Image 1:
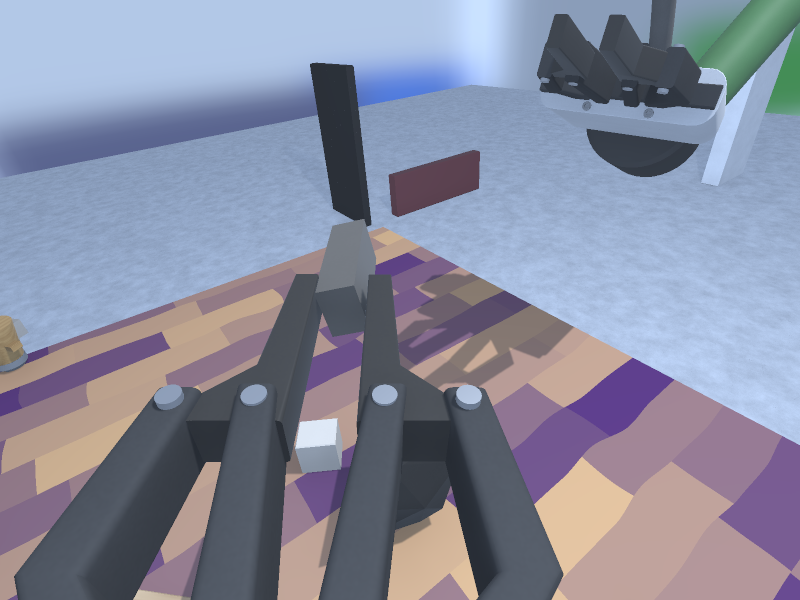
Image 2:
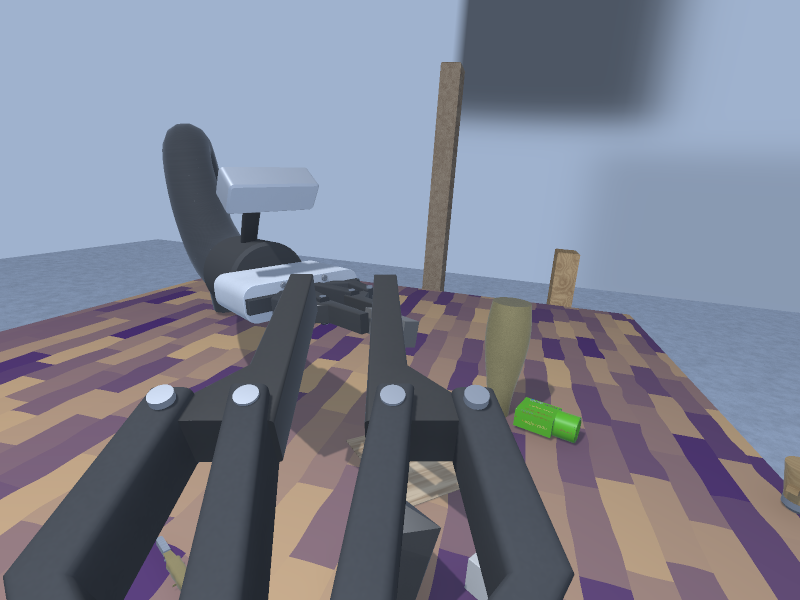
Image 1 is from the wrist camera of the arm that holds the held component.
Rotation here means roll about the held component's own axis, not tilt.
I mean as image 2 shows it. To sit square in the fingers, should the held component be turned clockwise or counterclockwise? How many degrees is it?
14° counterclockwise

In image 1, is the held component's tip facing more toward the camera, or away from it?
away

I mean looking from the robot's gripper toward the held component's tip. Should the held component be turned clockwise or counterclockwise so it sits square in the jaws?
clockwise

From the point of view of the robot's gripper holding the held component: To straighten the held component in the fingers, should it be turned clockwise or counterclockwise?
clockwise
